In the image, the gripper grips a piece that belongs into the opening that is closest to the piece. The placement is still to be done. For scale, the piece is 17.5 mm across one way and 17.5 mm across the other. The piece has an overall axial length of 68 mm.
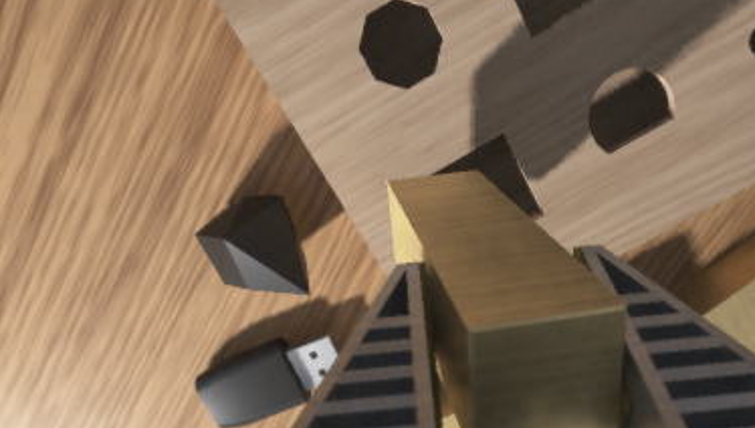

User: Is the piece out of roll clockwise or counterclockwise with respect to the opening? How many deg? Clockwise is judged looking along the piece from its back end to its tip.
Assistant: 25 degrees clockwise
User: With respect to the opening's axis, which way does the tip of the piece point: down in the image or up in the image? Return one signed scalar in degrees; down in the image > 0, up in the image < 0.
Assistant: -2
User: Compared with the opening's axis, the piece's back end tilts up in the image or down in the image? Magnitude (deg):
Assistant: 2 degrees down
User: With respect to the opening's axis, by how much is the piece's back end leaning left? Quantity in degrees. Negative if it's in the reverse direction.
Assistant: -8
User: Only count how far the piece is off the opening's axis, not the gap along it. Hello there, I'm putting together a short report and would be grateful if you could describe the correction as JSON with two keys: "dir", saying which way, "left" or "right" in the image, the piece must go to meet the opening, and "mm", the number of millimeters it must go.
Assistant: {"dir": "right", "mm": 11}
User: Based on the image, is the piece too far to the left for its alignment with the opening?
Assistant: Yes
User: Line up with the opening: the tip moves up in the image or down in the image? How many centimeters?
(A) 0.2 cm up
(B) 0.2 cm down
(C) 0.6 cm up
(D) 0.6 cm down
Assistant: A
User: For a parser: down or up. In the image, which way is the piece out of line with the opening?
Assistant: down
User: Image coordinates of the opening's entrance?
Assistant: (483, 197)
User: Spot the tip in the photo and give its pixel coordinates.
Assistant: (435, 219)
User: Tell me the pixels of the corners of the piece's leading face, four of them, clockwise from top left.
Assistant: (389, 182), (474, 171), (479, 254), (397, 265)
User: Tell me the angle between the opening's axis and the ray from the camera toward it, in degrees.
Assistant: 14
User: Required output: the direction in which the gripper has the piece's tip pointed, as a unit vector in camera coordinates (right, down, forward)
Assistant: [-0.19, -0.42, 0.89]
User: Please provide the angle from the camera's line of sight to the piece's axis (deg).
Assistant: 19
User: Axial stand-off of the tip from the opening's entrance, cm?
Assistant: Unclear from nearly end-on: roughly 0.4 to 2 cm. A look from the side would help.
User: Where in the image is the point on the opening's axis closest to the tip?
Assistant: (489, 209)
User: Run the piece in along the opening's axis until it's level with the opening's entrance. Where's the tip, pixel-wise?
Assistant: (432, 207)
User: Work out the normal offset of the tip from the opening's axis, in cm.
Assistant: 1.1
